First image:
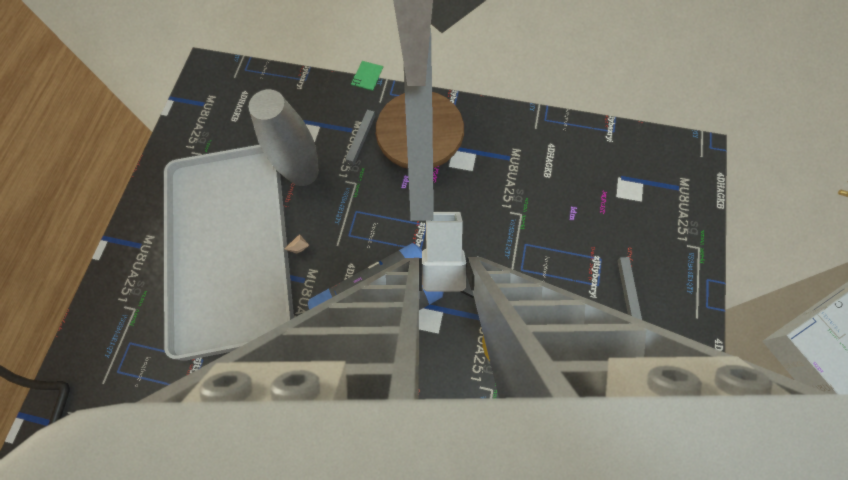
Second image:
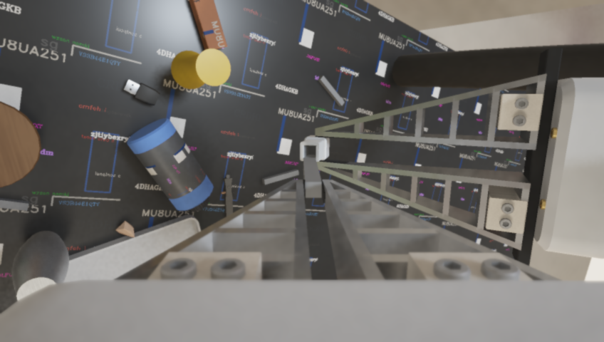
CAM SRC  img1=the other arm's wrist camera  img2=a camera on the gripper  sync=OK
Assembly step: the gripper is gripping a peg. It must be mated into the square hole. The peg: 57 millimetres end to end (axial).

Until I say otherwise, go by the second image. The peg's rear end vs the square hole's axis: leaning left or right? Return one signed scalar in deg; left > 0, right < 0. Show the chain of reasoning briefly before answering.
Leading end at (309, 163)
50 mm back along its center line: (312, 185)
If it were straight, that would be at (281, 183)
The difference has a component of 29.5 px right
At about 2.03 px/mm, that's 29.5 / 2.03 = 14.5 mm
Its rear end leans asin(14.5 / 50) = 17° that way, so its leading end points left
Final answer: -17
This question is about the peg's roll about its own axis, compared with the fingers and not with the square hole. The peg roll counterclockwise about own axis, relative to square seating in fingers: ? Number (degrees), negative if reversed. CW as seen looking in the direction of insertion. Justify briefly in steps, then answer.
Across its leading end, its midline runs from (303, 163) to (315, 163)
Square in the fingers, that would run from (303, 163) to (315, 163)
So it's rolled about 0°
Final answer: 0
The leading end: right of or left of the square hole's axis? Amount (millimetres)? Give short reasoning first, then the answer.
Leading end at (309, 163), square hole at (309, 151)
Gap along the axis ≈ 1.2 mm
Pushed straight in, it lands at (309, 163)
Its miss has a component of 0.4 px right
Scale that way ≈ 1.58 px/mm
Offset = 0.4 / 1.58 = 0.3 mm
Final answer: Right, 0.3 mm
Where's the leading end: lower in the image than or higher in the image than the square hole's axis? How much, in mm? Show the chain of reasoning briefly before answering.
Leading end at (309, 163), square hole at (309, 151)
Gap along the axis ≈ 1.2 mm
Pushed straight in, it lands at (309, 163)
Its miss has a component of 11.5 px down in the image
Scale that way ≈ 1.61 px/mm
Offset = 11.5 / 1.61 = 7.1 mm
Final answer: Lower, 7.1 mm
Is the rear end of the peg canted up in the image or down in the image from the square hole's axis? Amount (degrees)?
Down, 1°
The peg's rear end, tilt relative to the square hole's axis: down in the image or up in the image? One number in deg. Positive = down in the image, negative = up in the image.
+1
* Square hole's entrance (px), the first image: (443, 217)
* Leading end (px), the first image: (422, 214)
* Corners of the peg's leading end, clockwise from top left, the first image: (411, 208), (433, 207), (433, 220), (410, 220)
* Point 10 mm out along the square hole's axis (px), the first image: (443, 187)
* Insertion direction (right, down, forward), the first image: [0.01, 0.94, 0.34]
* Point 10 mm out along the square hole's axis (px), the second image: (305, 154)
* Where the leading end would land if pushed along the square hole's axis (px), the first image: (422, 217)
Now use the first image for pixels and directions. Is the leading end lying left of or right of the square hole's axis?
Left
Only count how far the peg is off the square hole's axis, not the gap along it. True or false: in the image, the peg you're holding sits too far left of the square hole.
True
